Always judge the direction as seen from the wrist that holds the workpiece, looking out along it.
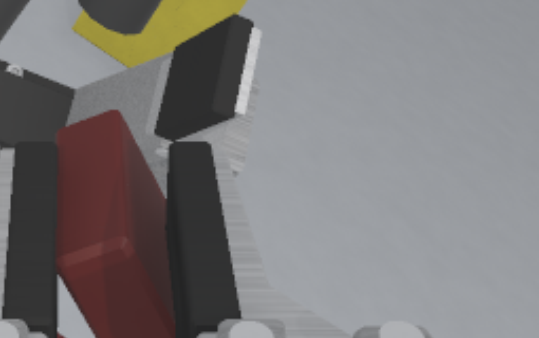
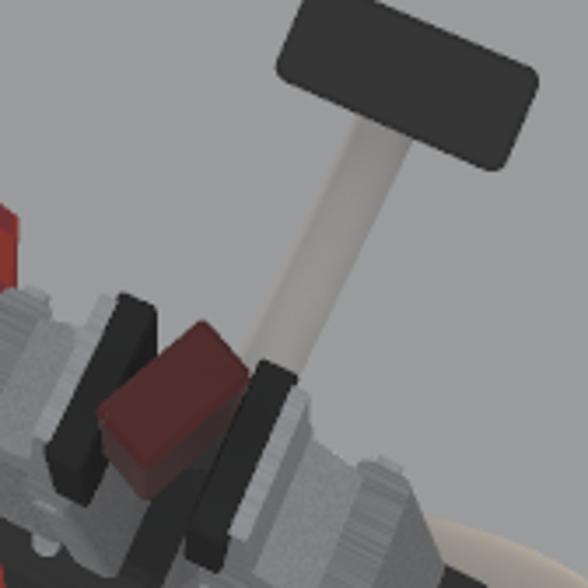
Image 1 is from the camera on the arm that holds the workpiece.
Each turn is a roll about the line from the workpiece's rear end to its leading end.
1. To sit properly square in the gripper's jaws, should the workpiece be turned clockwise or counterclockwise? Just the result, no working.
Clockwise
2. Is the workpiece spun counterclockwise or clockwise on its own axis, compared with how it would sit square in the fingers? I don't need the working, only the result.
Counterclockwise
